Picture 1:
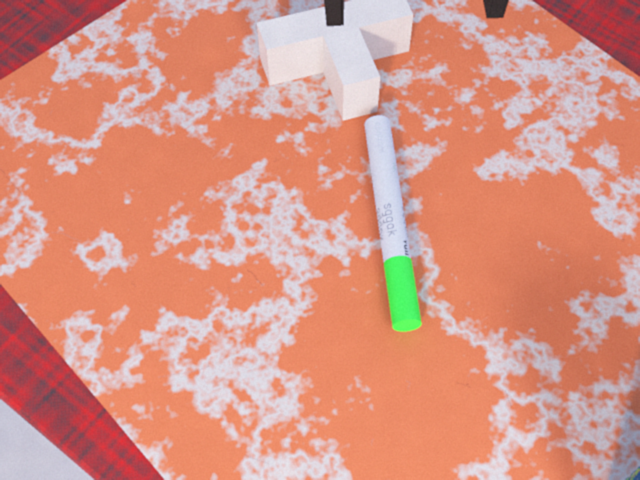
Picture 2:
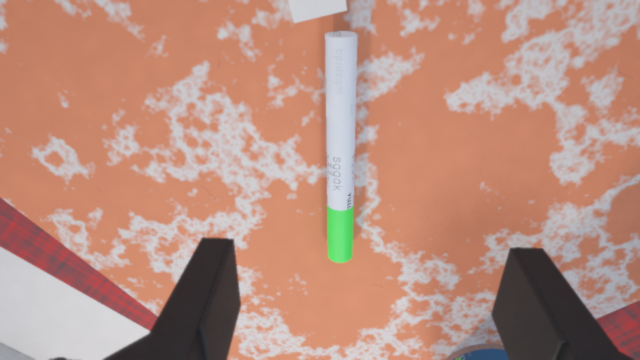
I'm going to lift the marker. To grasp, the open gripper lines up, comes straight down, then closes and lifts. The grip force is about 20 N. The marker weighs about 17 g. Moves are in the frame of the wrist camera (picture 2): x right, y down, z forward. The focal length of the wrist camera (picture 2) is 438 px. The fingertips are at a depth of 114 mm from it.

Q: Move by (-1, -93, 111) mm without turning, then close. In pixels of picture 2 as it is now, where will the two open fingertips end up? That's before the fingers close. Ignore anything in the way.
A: (276, 47) and (408, 49)

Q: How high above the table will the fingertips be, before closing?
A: 5 mm

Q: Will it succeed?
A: Yes.

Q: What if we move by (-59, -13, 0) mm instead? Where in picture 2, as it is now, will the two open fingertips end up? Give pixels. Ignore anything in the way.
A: (15, 222) and (273, 230)

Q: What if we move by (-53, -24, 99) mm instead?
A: (166, 181) and (305, 185)

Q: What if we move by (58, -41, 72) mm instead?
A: (405, 140) and (566, 144)

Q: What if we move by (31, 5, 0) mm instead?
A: (355, 293) and (619, 302)
